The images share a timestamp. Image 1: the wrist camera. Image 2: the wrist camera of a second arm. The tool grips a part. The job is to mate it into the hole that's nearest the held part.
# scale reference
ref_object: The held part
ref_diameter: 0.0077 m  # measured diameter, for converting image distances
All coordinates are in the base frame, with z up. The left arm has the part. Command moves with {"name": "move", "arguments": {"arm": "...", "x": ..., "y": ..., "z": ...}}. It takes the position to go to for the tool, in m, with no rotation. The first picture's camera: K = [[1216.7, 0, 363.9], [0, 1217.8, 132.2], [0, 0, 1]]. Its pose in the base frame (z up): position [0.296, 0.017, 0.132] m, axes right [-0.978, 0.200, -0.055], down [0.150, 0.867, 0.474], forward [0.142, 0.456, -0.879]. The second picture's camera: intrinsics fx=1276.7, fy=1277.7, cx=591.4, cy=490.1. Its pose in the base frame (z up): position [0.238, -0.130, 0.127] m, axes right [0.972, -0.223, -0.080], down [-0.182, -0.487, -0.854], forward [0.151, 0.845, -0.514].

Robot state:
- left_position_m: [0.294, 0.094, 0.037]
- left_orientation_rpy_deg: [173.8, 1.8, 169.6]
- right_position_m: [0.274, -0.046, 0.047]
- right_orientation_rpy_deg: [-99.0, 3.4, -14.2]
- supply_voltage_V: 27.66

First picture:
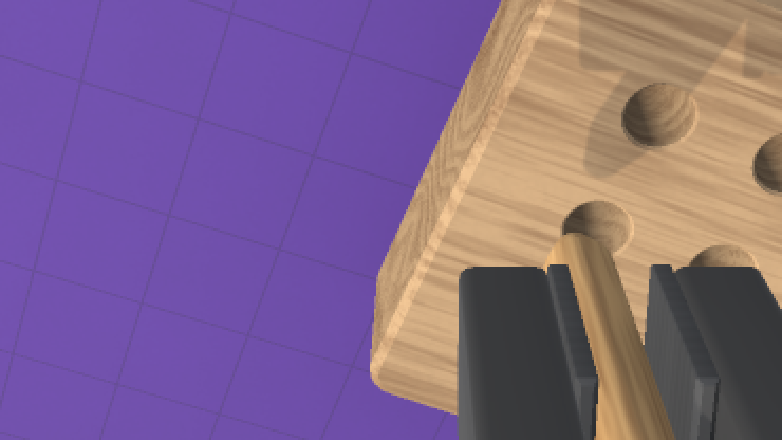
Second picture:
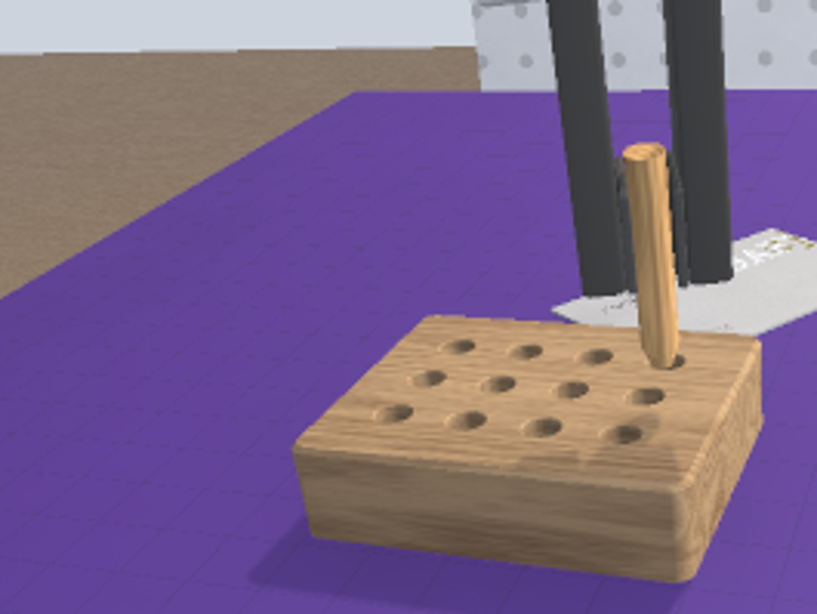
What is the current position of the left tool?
[0.294, 0.094, 0.037]
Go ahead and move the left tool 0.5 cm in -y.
{"name": "move", "arguments": {"arm": "left", "x": 0.294, "y": 0.089, "z": 0.037}}
